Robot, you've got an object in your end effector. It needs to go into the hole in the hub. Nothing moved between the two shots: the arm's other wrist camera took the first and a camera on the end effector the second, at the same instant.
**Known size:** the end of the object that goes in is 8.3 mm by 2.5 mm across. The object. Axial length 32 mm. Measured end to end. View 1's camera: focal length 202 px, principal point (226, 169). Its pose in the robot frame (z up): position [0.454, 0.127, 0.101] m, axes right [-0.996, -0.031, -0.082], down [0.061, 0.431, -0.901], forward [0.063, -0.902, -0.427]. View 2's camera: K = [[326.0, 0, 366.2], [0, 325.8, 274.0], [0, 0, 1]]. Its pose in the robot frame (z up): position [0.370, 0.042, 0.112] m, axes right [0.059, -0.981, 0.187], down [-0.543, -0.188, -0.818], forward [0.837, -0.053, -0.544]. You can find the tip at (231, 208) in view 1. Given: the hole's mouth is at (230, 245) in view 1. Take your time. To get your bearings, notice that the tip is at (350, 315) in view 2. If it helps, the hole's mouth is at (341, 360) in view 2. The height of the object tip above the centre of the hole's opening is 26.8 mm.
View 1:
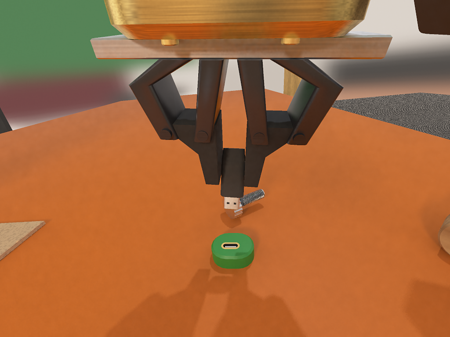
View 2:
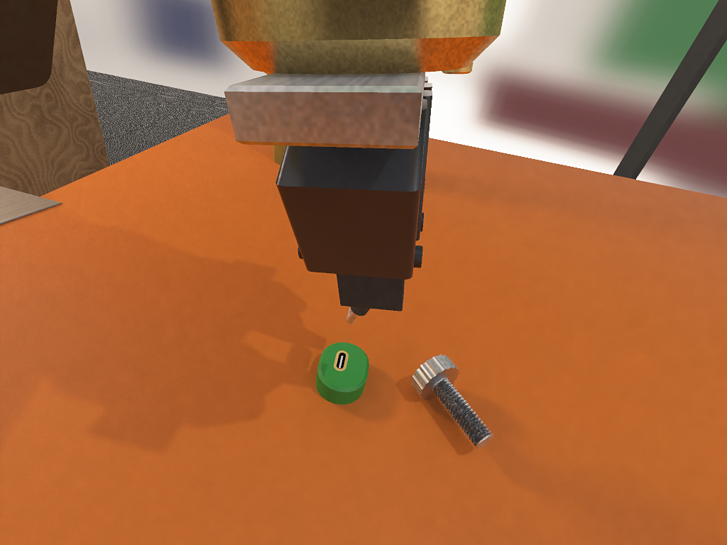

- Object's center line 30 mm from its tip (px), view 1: (233, 152)
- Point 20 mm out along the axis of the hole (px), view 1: (227, 218)
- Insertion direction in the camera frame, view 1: [0.08, 0.90, 0.43]
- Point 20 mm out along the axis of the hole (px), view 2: (348, 324)
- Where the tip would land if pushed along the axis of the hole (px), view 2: (340, 365)
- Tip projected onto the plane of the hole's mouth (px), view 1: (234, 245)

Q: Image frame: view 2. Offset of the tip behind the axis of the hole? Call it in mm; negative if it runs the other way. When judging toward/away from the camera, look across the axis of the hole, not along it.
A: -3

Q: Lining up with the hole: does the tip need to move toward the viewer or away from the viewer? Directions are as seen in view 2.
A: Away

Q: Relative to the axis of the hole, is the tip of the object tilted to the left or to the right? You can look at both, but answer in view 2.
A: Left

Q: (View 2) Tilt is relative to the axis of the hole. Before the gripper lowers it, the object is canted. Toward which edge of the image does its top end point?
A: Right

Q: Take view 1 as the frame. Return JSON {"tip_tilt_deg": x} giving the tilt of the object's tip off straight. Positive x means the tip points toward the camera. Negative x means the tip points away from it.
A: {"tip_tilt_deg": 16}
